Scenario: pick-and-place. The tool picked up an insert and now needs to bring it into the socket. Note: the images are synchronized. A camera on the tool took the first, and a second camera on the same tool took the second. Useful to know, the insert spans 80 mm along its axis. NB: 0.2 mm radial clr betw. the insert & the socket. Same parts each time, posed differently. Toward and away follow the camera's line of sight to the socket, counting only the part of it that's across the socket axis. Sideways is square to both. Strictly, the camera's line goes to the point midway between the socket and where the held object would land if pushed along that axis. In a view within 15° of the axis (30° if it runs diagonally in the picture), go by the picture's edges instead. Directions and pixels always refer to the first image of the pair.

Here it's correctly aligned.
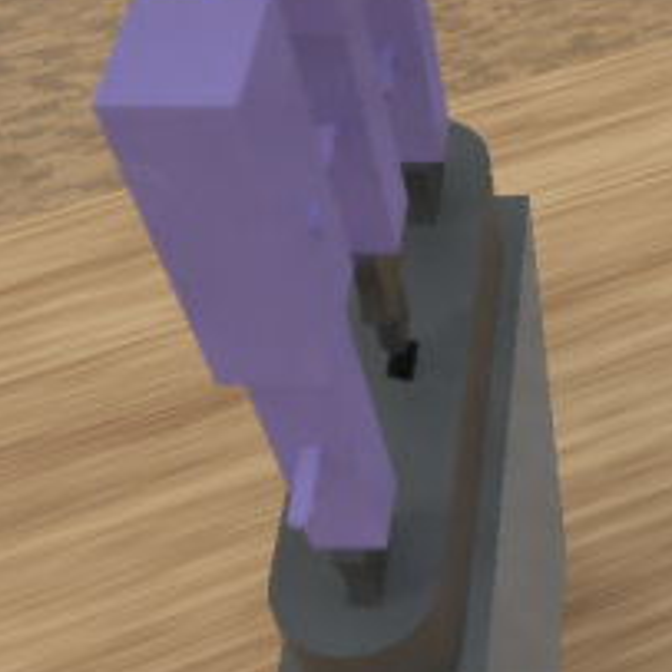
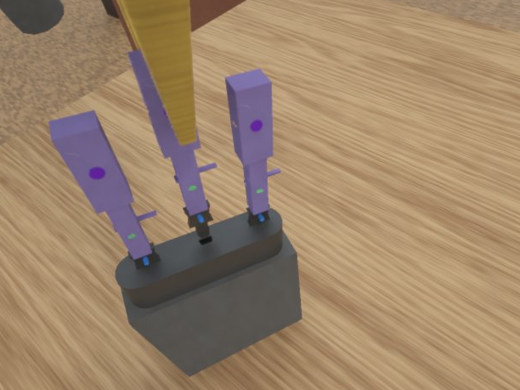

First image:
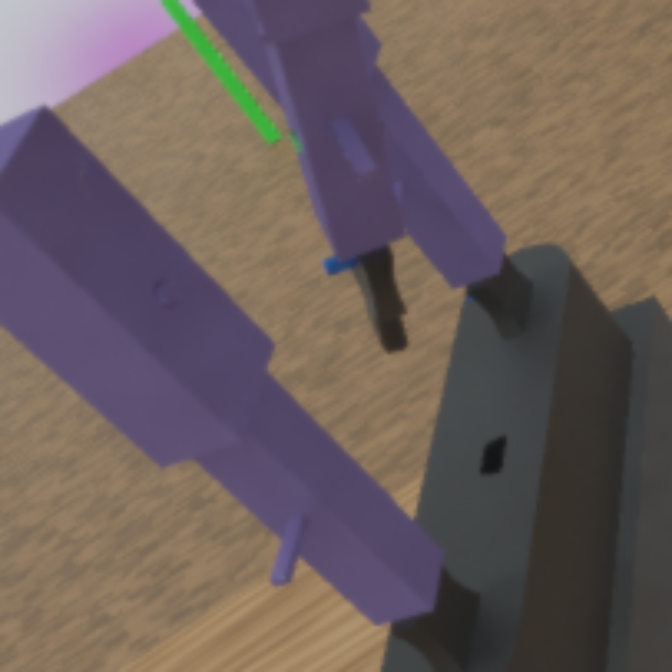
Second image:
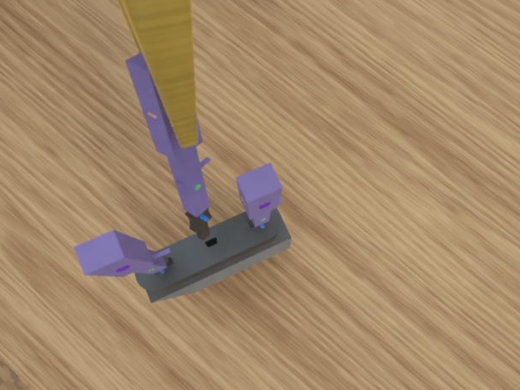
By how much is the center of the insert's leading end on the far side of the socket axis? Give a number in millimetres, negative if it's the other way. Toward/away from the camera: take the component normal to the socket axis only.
0.0
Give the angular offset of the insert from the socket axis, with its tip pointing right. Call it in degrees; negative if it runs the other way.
-16
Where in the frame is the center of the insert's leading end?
[390, 340]

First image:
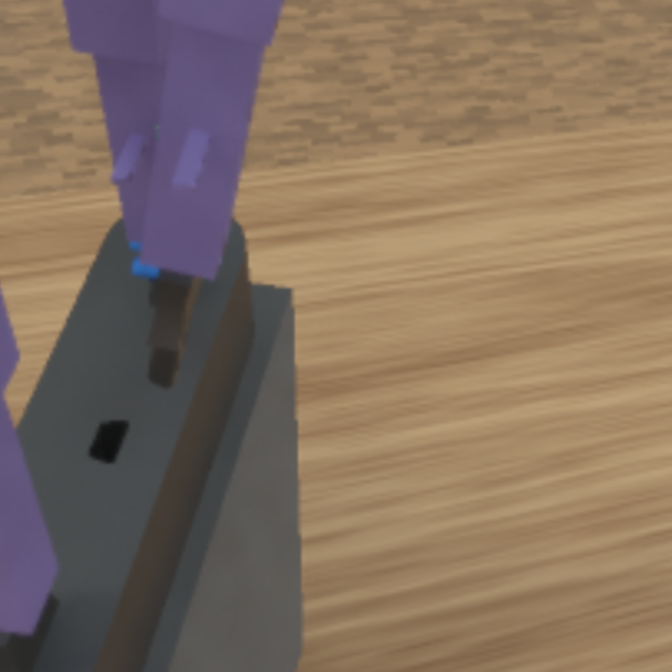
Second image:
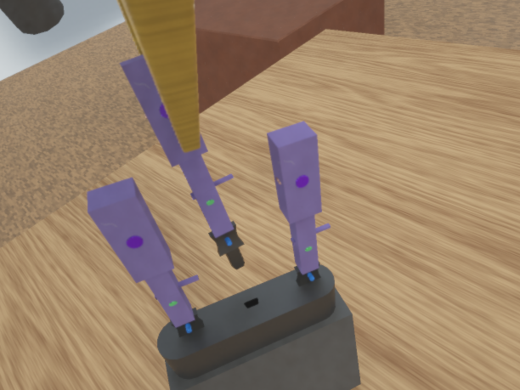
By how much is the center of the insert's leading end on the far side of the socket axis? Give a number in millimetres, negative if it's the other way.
-3.9
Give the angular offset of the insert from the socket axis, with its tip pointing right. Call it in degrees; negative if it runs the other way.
-12
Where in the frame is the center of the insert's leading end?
[164, 373]

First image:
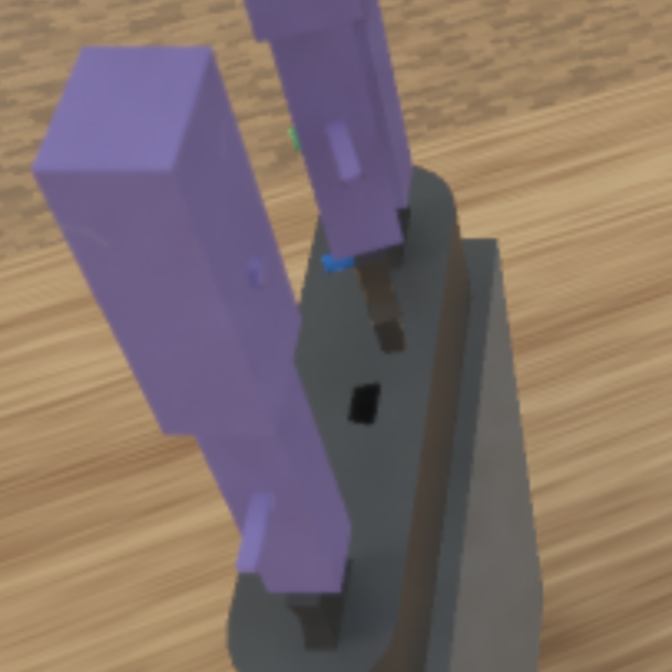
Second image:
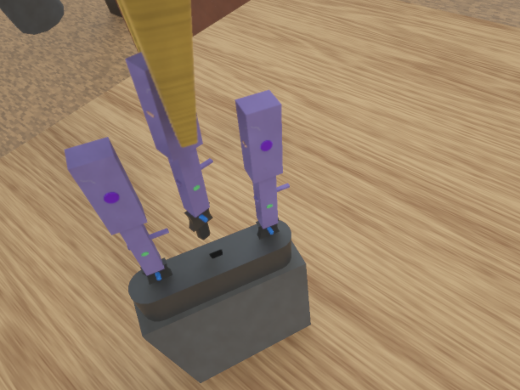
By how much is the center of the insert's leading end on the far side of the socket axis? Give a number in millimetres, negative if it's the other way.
+0.5
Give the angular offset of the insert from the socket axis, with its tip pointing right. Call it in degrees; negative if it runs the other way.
0
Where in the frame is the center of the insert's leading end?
[390, 340]
